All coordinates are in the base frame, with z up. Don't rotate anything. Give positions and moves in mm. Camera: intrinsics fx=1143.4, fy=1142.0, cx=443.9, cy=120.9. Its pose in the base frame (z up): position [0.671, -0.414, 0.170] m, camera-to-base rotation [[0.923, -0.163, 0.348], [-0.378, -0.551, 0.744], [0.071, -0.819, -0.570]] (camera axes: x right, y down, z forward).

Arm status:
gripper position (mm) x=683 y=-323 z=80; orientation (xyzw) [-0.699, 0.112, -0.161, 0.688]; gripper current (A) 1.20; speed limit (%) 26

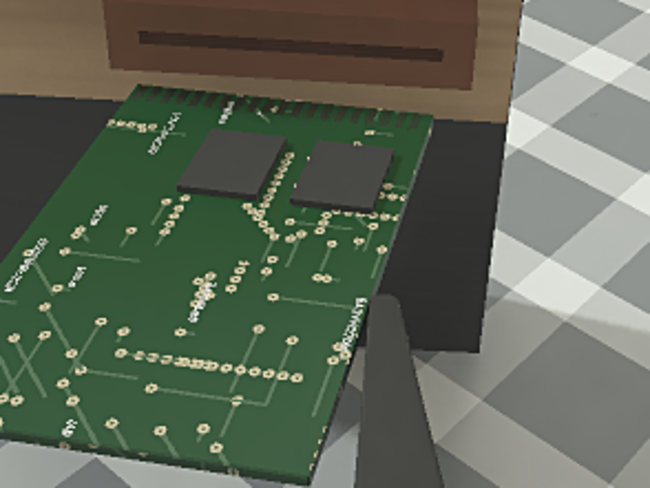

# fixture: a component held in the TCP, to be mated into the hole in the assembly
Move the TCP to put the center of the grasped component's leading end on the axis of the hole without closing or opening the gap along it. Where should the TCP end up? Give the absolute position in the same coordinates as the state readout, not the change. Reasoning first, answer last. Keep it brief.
Now at x=683 y=-323 z=80
Move by x=0 y=0 z=5
x: 683 + 0 = 683
y: -323 + 0 = -323
z: 80 + 5 = 85
=> x=683 y=-323 z=85
